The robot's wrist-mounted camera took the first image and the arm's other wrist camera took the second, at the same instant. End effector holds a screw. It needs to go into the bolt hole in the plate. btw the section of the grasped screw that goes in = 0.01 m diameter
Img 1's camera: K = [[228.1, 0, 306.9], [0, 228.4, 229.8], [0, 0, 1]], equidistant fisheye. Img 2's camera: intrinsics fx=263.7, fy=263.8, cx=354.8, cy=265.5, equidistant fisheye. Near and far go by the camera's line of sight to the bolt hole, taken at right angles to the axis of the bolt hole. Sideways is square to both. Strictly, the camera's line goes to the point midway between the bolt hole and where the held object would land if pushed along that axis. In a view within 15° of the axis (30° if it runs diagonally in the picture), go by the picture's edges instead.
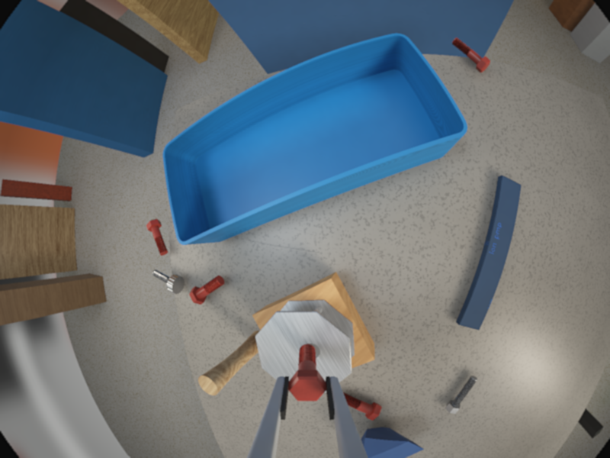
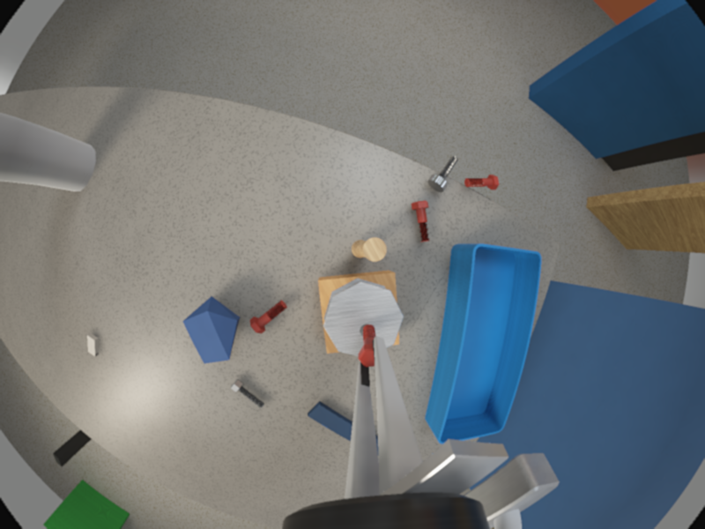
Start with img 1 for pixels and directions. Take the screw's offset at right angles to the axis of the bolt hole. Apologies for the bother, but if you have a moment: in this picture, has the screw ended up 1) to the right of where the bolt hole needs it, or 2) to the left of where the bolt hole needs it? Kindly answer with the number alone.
2
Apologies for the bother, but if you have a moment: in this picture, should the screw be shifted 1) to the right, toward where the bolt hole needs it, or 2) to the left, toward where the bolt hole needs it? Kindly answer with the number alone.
1
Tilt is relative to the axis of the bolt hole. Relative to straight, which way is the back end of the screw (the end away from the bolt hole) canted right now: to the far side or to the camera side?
Camera side
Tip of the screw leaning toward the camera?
No
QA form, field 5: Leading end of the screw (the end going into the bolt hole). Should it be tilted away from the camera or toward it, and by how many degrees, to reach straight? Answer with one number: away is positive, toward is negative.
-6°
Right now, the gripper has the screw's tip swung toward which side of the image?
Left
